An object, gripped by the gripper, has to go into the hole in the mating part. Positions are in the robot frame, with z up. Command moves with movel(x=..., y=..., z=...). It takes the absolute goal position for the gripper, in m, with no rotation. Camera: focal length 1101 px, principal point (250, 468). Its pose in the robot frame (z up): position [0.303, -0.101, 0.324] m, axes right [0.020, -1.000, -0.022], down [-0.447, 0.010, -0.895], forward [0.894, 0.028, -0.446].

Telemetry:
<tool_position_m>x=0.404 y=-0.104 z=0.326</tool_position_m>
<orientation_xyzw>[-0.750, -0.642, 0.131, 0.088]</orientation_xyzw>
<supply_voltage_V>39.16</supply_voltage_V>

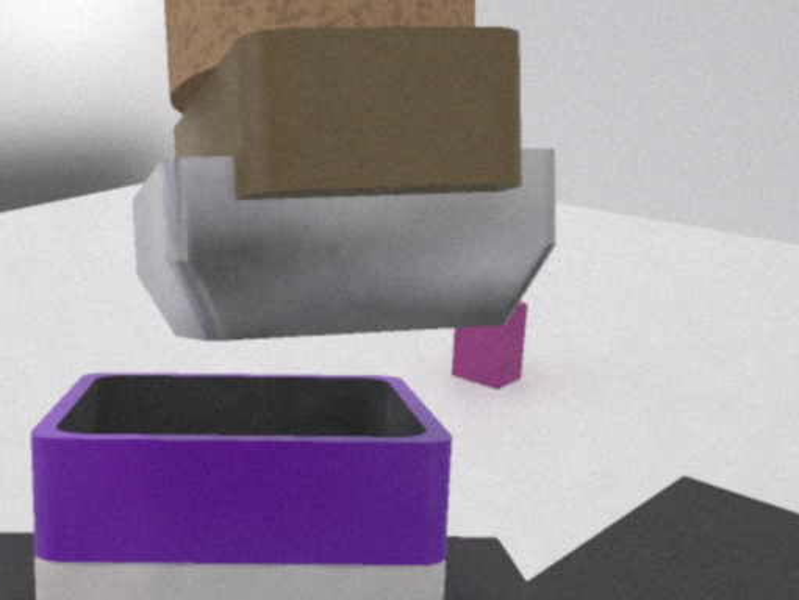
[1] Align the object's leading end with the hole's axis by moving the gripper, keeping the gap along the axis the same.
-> movel(x=0.416, y=-0.097, z=0.323)
